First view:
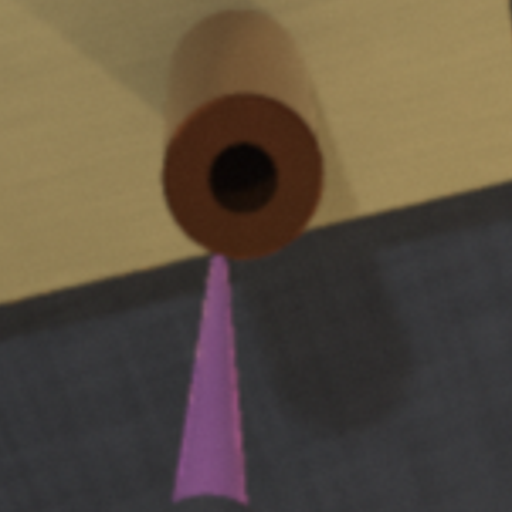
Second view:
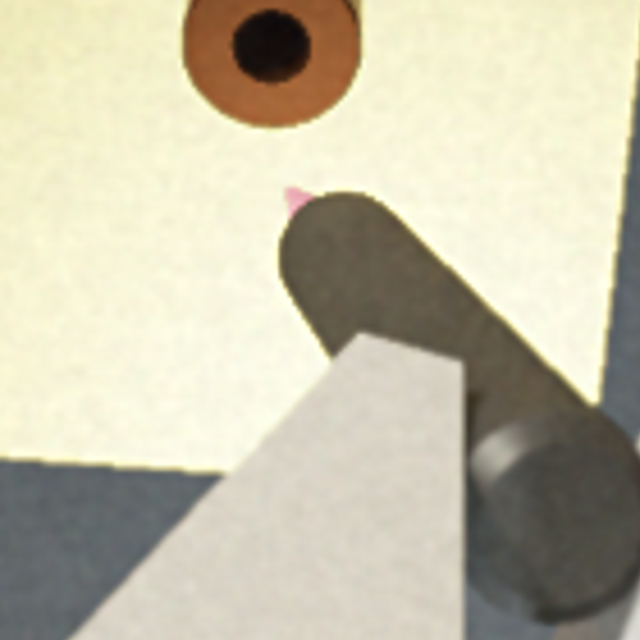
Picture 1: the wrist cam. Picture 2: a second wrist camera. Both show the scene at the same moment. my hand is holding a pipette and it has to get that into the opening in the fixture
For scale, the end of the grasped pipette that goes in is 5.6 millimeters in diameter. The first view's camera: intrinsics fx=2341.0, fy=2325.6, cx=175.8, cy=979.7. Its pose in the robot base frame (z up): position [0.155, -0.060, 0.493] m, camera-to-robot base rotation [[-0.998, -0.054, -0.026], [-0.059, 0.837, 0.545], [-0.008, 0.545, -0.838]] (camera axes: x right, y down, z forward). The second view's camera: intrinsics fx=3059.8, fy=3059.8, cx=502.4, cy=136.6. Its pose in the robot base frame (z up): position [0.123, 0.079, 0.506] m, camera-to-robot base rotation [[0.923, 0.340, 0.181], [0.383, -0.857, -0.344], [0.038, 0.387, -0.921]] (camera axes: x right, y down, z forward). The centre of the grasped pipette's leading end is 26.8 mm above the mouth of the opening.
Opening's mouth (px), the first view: (243, 178)
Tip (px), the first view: (219, 261)
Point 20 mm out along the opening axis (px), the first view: (246, 239)
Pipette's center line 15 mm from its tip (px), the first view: (214, 375)
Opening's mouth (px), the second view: (271, 46)
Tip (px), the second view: (290, 192)
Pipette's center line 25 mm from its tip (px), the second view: (328, 238)
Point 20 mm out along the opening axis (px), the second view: (263, 144)
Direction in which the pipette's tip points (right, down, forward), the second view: [-0.16, -0.10, 0.98]
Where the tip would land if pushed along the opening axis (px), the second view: (299, 57)
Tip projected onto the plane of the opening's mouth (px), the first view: (216, 176)
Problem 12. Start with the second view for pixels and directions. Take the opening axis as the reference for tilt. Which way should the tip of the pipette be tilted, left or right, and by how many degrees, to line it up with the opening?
Right, 6 degrees
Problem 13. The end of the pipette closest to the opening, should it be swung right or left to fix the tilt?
It should be swung right.
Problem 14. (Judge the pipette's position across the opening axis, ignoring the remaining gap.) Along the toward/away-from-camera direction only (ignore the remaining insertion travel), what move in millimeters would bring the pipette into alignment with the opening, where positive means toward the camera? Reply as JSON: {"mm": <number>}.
{"mm": 1}
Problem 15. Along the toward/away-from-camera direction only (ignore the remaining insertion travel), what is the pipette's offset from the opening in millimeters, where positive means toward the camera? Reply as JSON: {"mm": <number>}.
{"mm": -1}
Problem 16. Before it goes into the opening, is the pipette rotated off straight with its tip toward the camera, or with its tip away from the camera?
It's rotated with its tip away from the camera.
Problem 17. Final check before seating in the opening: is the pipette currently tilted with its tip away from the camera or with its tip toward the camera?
It is tilted with its tip 17° away from the camera.
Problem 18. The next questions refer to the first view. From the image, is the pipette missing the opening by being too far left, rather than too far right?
Yes
